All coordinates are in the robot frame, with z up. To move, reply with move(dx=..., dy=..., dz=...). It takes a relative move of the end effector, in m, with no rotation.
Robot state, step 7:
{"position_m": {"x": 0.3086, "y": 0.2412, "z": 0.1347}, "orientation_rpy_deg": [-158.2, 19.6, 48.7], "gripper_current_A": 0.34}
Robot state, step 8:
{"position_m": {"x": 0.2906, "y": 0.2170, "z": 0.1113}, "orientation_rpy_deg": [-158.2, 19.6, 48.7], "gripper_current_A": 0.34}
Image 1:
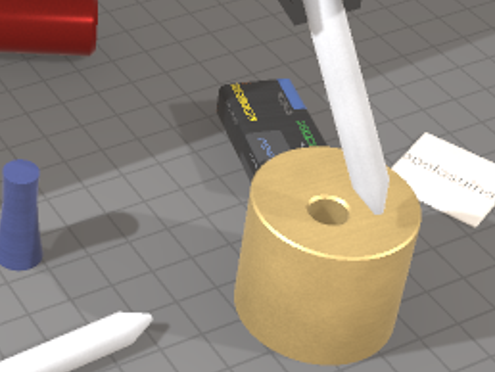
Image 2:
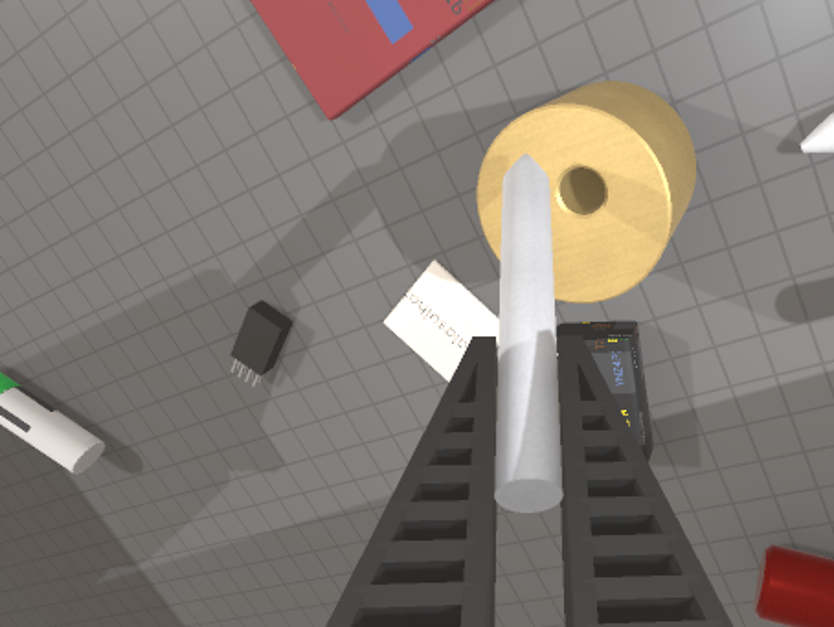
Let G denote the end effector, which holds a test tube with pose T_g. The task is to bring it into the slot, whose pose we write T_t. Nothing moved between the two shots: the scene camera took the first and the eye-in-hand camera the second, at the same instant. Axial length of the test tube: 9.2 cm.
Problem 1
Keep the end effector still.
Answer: move(dx=0.0000, dy=0.0000, dz=0.0000)
